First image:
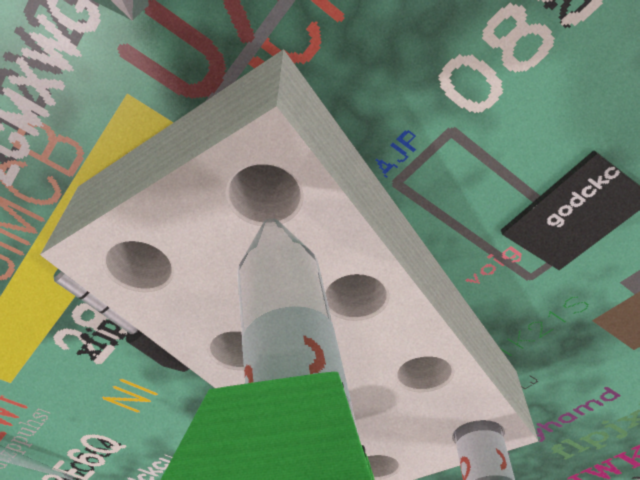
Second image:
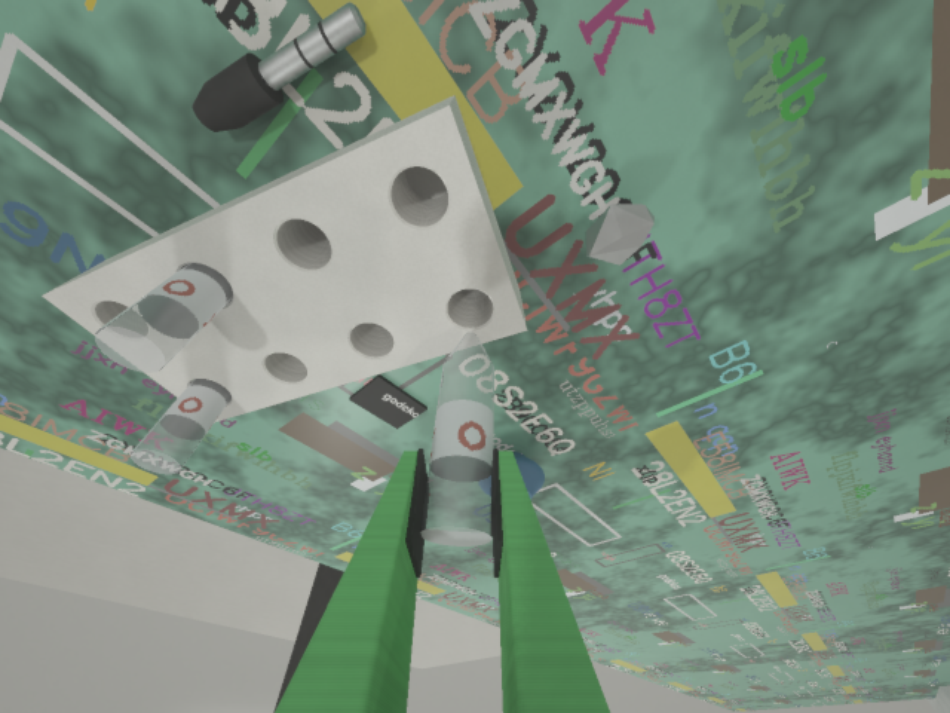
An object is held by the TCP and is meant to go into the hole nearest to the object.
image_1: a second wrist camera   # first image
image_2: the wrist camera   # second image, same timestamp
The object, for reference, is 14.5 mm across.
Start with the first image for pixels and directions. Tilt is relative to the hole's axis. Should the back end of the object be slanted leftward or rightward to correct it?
It should be slanted leftward.

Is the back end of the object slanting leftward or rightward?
It slants rightward.

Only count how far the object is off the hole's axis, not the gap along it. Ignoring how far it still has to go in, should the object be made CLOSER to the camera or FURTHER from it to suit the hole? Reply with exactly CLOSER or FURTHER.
FURTHER

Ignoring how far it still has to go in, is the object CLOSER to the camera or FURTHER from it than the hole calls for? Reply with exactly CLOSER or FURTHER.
CLOSER

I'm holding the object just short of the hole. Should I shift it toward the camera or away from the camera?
I should shift it away from the camera.

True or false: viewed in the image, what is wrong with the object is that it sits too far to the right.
True

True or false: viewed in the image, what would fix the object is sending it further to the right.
False
